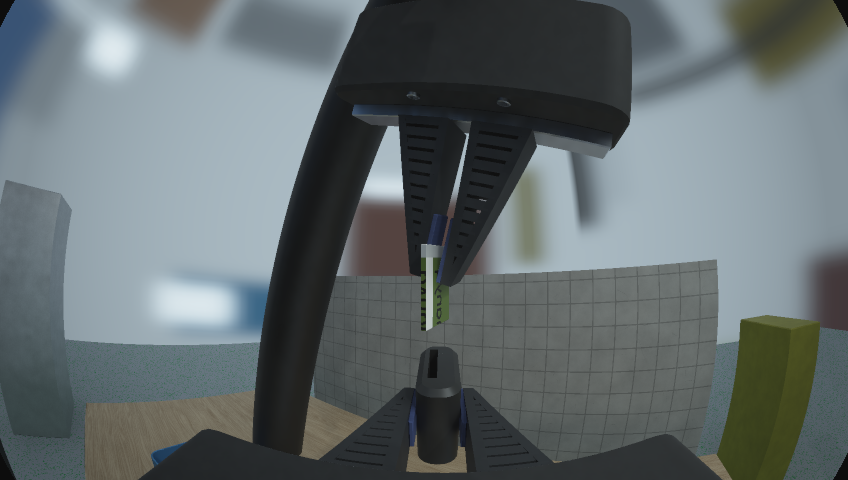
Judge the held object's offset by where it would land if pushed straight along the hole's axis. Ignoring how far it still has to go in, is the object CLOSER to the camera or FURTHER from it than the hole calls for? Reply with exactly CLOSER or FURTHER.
FURTHER
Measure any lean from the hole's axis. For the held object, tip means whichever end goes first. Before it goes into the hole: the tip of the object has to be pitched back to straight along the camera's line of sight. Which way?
Away from the lens
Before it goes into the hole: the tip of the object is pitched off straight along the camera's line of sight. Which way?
Toward the lens
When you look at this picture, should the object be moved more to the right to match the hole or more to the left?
left
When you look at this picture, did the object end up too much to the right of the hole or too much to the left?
right
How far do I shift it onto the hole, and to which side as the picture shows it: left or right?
1.2 mm to the left
